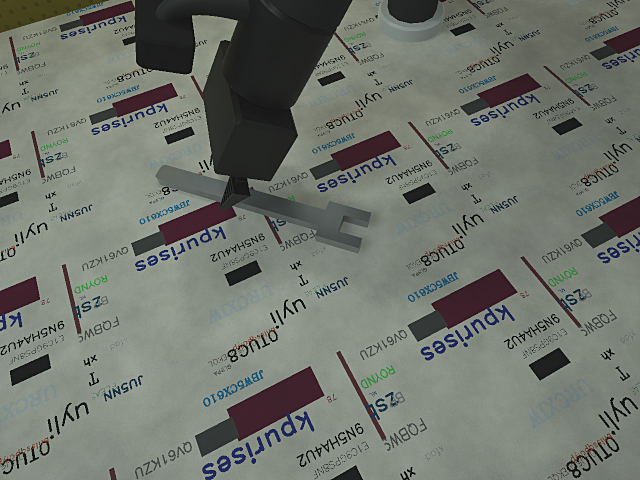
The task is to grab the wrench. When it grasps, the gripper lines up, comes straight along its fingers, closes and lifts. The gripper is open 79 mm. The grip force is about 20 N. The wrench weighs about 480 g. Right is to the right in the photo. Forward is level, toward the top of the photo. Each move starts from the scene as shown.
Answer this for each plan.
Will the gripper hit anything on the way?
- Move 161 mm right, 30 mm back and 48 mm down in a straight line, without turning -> Yes.
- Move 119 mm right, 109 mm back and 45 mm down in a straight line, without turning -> Yes.
